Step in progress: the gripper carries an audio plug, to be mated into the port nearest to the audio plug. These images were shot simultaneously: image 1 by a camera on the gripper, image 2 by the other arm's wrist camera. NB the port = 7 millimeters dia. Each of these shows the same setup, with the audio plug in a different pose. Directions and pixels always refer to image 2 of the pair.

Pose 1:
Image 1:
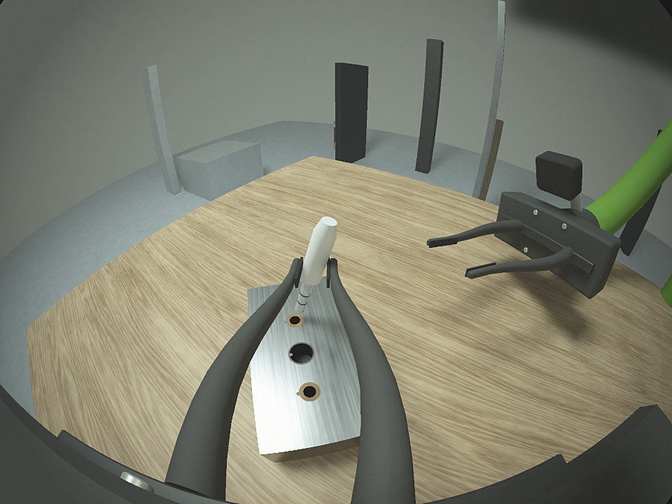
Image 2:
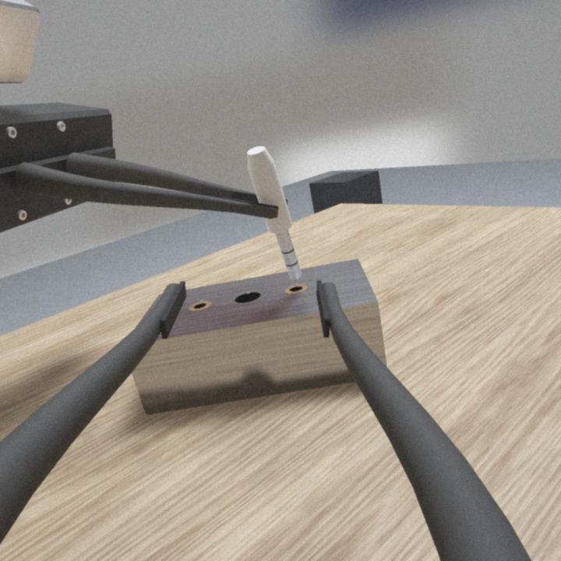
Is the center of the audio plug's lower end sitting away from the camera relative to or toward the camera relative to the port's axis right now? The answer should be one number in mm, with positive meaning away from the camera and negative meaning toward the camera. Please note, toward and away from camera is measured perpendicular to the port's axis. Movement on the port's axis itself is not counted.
-4.1
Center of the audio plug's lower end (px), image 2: (296, 277)
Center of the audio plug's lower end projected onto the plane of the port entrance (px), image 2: (298, 291)
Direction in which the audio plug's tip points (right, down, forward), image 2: [0.27, 0.78, 0.57]
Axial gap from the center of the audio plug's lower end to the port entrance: 7.8 mm

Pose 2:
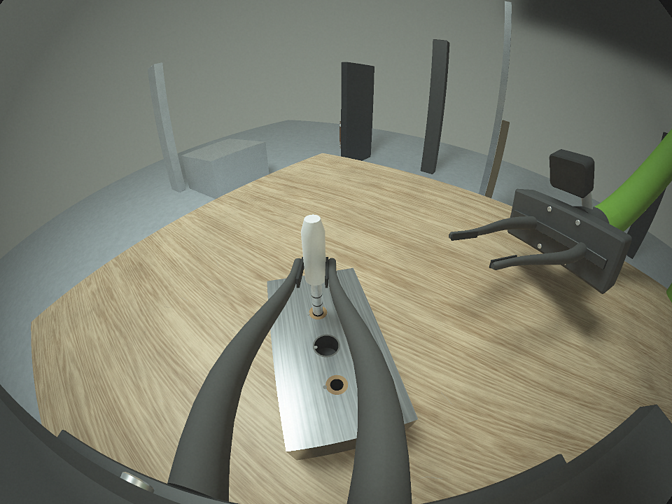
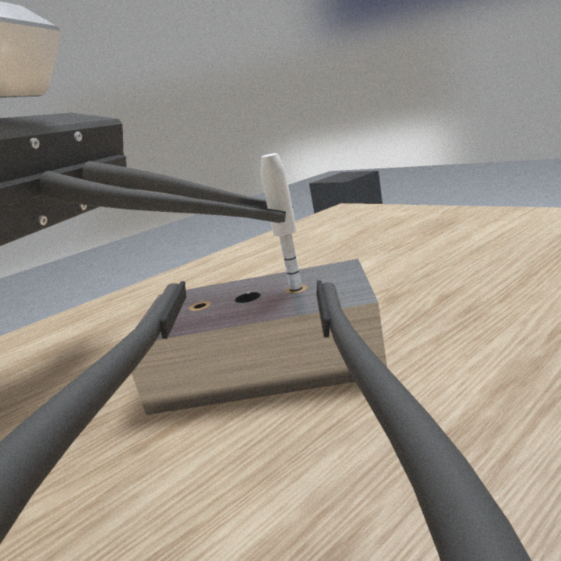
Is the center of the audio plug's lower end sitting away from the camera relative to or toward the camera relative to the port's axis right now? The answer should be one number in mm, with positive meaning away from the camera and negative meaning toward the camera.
0.0
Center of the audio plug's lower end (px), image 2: (296, 288)
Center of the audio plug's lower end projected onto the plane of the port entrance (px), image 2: (296, 289)
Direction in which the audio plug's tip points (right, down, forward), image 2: [0.19, 0.93, 0.33]
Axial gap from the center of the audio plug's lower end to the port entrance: 0.1 mm

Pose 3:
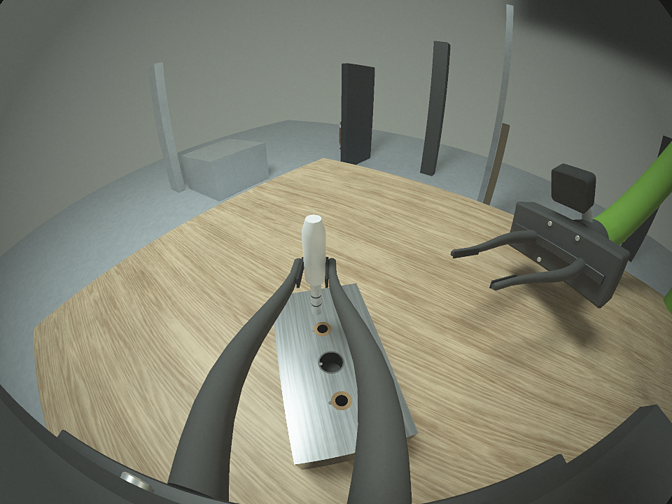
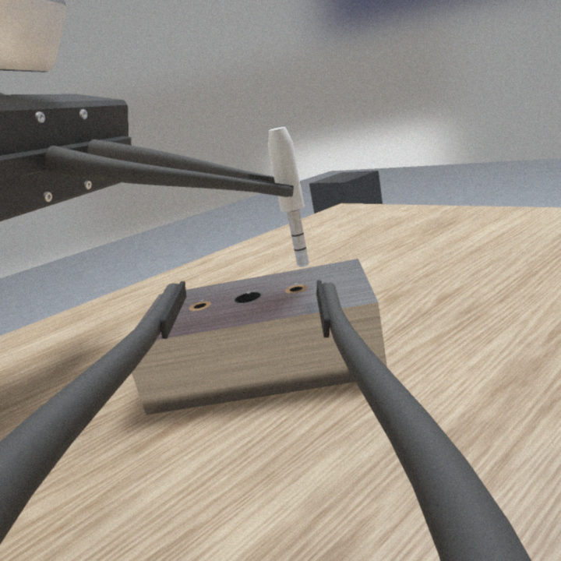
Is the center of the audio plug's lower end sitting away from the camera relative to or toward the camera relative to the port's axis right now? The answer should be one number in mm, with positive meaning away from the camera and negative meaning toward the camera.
+2.0
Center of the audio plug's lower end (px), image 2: (303, 265)
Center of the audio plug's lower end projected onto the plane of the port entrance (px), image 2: (307, 285)
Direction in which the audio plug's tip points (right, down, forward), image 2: [0.20, 0.92, 0.34]
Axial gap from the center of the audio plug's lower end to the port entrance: 11.0 mm

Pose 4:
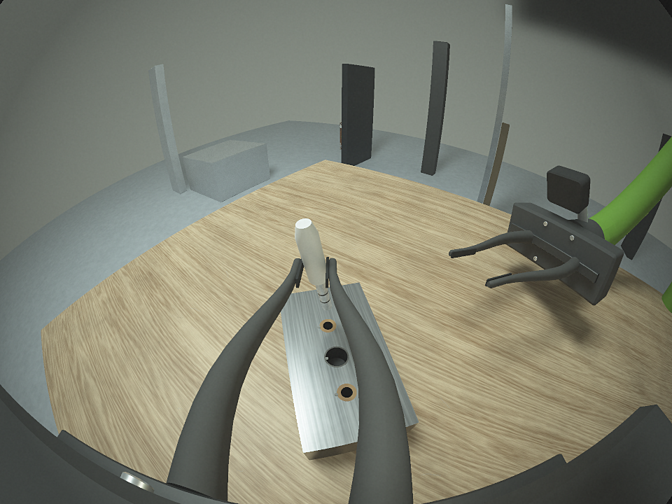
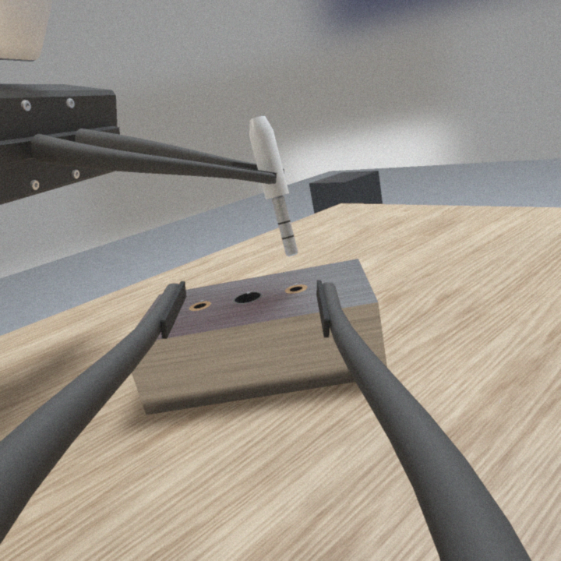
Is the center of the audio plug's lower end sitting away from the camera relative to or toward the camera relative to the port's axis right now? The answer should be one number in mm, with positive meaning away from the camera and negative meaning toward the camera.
-0.3
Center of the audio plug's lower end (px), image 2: (292, 255)
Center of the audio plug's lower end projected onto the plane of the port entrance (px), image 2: (299, 288)
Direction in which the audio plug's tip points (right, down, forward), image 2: [0.25, 0.95, 0.16]
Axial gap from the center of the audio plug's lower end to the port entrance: 18.1 mm

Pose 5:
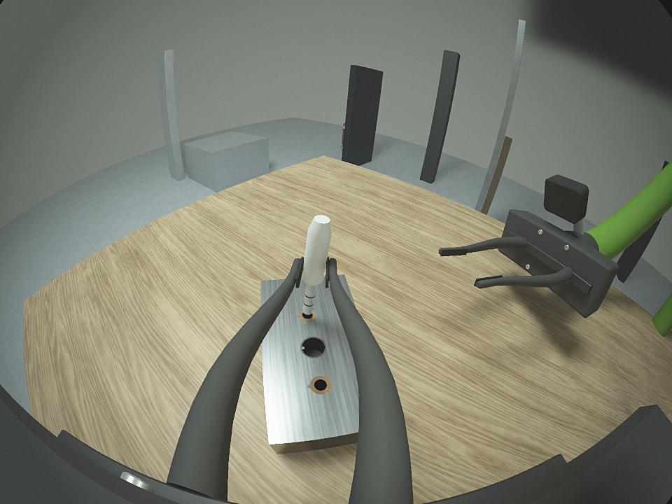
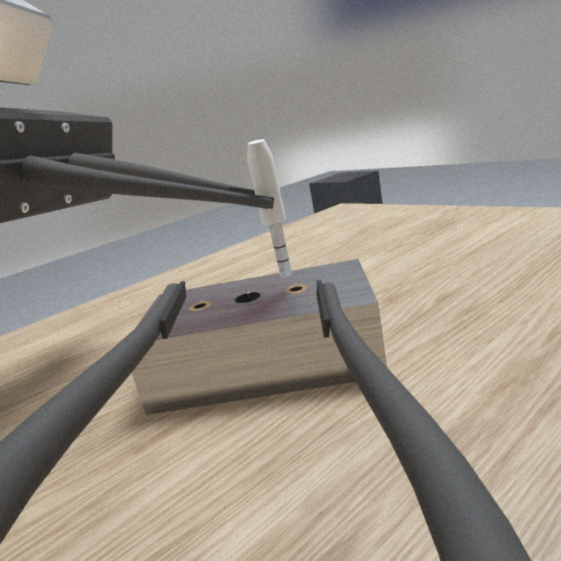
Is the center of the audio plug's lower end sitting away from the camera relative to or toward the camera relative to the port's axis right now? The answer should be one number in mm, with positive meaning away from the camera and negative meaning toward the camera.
+0.8
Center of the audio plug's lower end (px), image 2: (286, 276)
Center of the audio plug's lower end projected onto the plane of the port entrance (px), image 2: (289, 289)
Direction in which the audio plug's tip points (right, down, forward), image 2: [0.21, 0.89, 0.40]
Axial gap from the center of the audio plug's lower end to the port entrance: 7.7 mm

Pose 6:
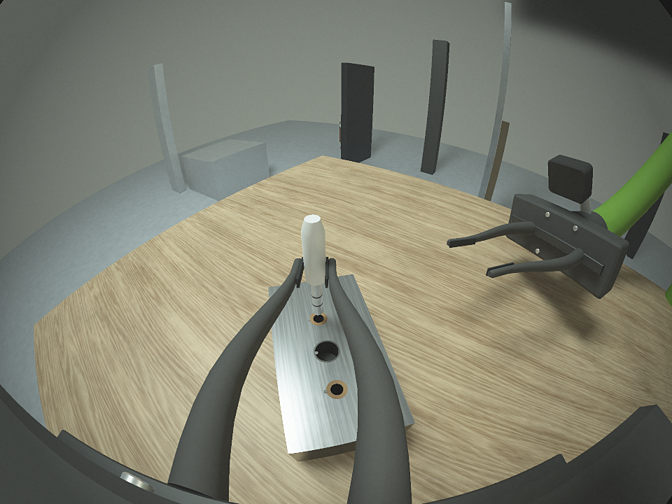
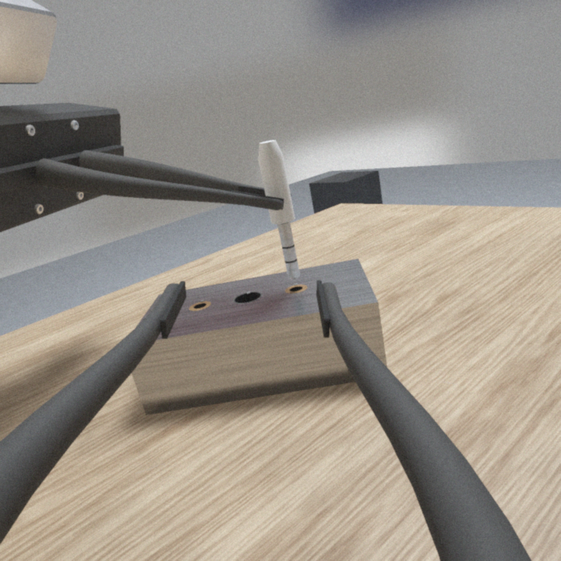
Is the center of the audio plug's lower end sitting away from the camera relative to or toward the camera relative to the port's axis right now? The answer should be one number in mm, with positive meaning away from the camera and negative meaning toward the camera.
0.0
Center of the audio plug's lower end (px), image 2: (294, 277)
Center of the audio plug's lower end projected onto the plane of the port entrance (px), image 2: (296, 288)
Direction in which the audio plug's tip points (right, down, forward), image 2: [0.19, 0.92, 0.33]
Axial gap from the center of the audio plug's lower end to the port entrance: 6.2 mm
